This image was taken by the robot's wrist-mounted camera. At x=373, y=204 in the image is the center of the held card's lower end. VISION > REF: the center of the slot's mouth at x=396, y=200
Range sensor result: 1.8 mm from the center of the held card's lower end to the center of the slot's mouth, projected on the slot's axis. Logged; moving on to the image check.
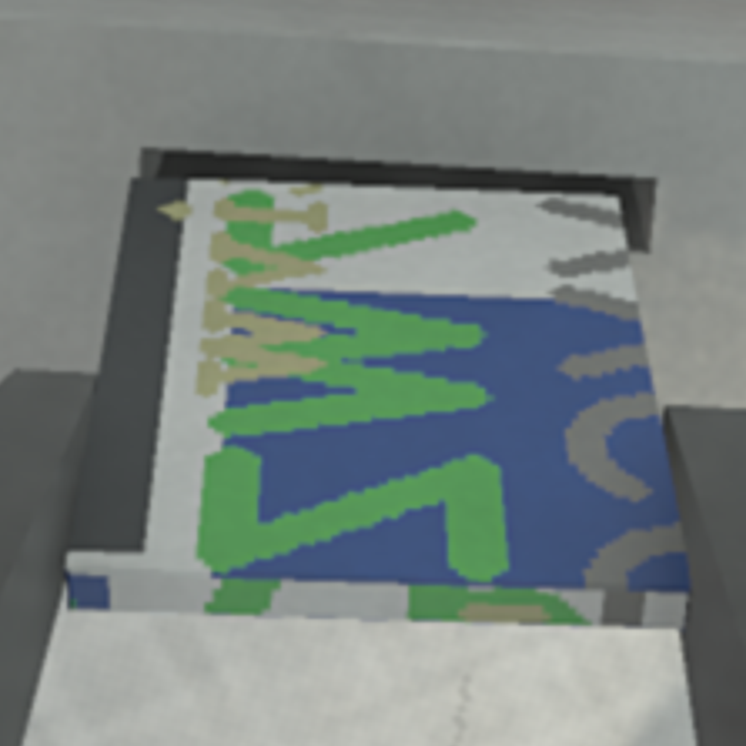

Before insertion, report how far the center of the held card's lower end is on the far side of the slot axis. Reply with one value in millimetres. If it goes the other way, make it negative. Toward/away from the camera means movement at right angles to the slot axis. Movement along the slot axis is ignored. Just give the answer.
0

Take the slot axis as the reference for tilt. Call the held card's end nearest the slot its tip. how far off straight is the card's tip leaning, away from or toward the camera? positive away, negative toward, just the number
-10.5°

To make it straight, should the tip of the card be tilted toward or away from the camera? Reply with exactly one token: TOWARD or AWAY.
AWAY

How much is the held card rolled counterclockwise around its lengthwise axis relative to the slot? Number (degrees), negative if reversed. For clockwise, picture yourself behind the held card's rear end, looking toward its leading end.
+0.2

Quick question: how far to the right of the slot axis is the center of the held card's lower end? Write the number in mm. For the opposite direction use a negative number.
-1

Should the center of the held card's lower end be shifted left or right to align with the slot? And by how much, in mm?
right, 1 mm

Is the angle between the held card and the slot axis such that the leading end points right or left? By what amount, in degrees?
left, 2.4°

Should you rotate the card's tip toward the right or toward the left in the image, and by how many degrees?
Toward the right, 2.4°
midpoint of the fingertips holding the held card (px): x=381, y=425
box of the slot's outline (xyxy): [138, 146, 657, 253]
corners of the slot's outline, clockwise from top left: x=139, y=146, x=657, y=177, x=650, y=253, x=138, y=223
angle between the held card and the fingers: 10.8°
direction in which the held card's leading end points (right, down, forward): [-0.02, -0.50, 0.87]
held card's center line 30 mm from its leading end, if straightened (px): x=354, y=445
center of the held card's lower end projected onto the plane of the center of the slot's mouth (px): x=374, y=193
